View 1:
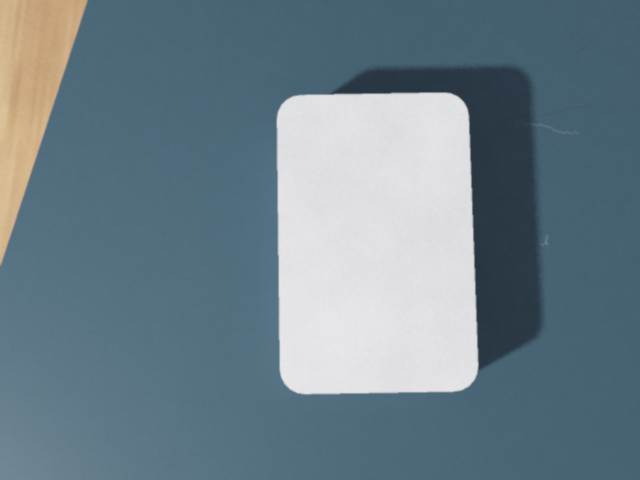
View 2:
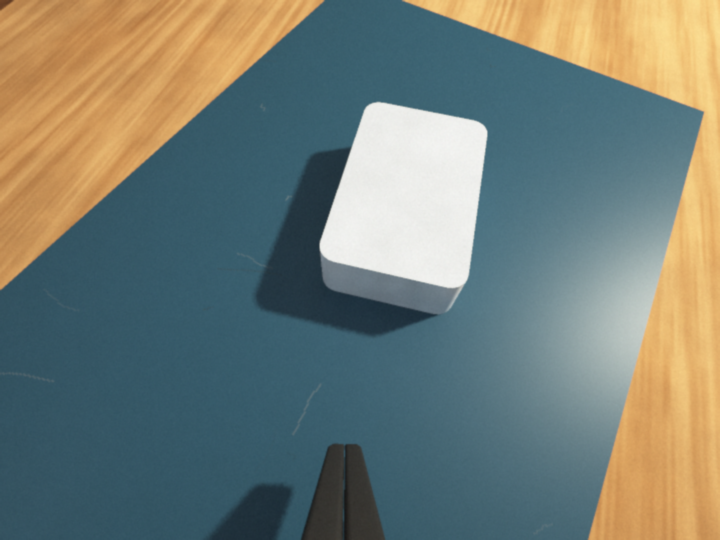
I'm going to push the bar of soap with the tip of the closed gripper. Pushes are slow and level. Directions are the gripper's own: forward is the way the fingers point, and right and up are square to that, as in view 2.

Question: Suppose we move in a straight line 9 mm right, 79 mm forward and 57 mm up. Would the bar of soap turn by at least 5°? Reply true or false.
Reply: true

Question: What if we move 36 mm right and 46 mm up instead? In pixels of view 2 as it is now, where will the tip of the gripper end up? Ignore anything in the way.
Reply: (474, 334)
